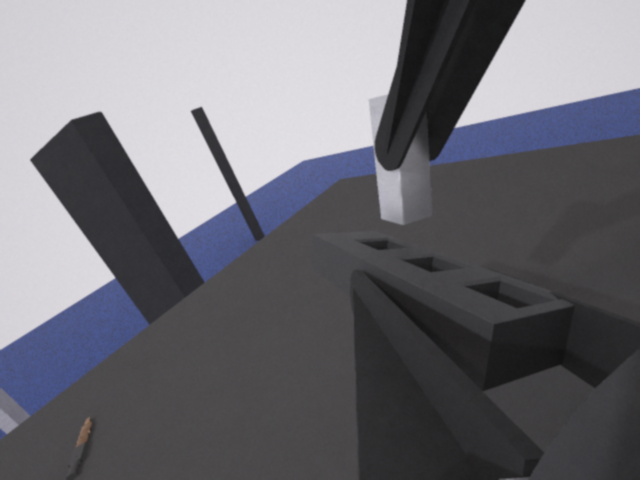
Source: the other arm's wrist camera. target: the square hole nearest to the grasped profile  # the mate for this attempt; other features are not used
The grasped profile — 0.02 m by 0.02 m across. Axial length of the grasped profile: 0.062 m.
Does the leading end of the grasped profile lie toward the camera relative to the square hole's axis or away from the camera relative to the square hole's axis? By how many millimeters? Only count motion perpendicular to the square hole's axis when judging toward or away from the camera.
Unclear from this view: probably between 3.0 mm toward and 8.0 mm away. I'd look again from closer, or from another side.
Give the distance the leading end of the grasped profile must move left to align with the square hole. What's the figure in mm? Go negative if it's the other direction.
+10.6
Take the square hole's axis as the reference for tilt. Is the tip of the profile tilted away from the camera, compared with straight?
Yes
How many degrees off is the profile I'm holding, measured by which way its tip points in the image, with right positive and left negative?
10.0°
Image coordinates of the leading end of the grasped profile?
x=406, y=216
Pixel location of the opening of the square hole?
x=383, y=243
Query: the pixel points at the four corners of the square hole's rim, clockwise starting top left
x=356, y=240, x=388, y=238, x=412, y=246, x=378, y=249
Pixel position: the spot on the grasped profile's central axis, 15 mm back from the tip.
x=404, y=189
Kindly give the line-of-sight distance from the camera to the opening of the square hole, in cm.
18.8 cm
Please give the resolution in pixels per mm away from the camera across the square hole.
0.4
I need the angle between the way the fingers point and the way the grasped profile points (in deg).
38.5 deg
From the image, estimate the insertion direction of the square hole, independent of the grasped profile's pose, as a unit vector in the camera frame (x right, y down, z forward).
[-0.04, 0.98, 0.22]
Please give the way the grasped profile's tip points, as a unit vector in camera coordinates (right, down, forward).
[0.16, 0.94, 0.31]
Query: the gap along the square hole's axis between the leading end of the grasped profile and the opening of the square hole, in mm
14.7 mm
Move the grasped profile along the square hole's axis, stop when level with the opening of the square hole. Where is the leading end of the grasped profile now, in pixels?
x=403, y=243
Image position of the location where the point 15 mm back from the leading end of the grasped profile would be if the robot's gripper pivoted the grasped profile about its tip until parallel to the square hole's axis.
x=409, y=188
